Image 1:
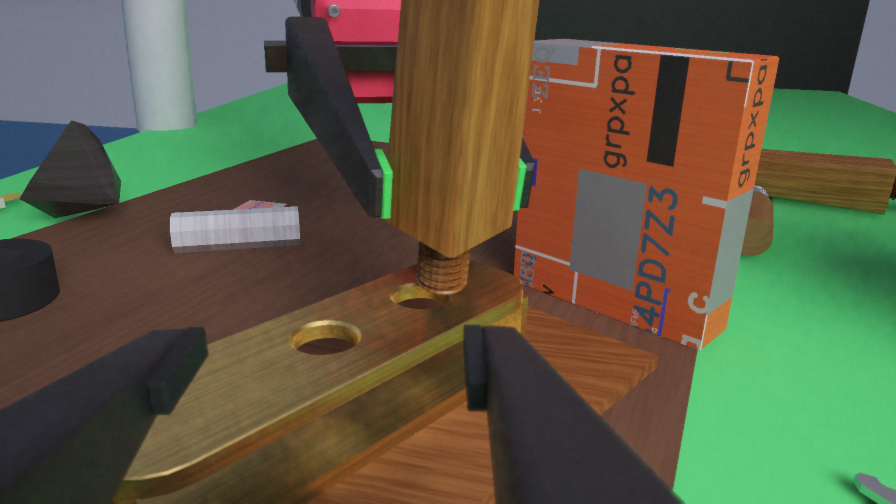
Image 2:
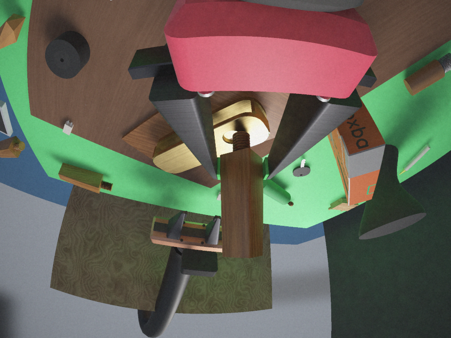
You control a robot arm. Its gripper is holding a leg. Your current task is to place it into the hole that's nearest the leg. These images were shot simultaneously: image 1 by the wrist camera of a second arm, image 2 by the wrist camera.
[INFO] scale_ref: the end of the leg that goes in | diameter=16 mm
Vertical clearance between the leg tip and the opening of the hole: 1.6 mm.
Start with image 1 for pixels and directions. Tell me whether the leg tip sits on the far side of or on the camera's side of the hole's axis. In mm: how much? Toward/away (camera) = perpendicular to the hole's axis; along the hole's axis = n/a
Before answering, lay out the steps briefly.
Image 1: tip at (441, 280), hole at (421, 295)
Image 2: tip at (241, 135), hole at (232, 137)
Let g be the gap along the axis, d the offset away from image 1's camera, and s the offset to the right in image 1
s ≈ 6.0 mm
In image 1 it looks 4.4 mm out along the axis: 0.91 g + 0.42 d - 0.01 s = 4.4
In image 2 it looks -2.1 mm out along the axis: 0.75 g - 0.63 d + 0.19 s = -2.1
Solving: g = 1.6 mm, d = 7.1 mm
So: Far side, 7.1 mm

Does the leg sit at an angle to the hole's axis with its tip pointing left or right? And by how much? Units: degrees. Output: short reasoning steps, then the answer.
Tip at (441, 280)
50 mm back along its center line: (457, 129)
If it were straight, that would be at (444, 117)
The difference has a component of 11.5 px right
At about 3.65 px/mm, that's 11.5 / 3.65 = 3.2 mm
Its rear end leans asin(3.2 / 50) = 4° that way, so its tip points left
So: Left, 4°

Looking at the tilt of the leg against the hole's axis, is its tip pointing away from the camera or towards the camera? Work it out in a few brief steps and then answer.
If it were straight, the leg would be seen about 66° from end-on
It's seen about 54° from end-on
Its rear end leans 66 - 54 = 12° towards the camera, so its tip points away from the camera
So: Away
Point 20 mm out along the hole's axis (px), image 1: (421, 232)
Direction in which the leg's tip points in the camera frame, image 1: [-0.09, 0.83, 0.55]
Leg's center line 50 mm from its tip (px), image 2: (242, 190)
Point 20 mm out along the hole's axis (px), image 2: (232, 155)
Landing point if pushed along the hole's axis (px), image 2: (241, 133)
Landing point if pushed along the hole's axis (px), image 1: (441, 285)
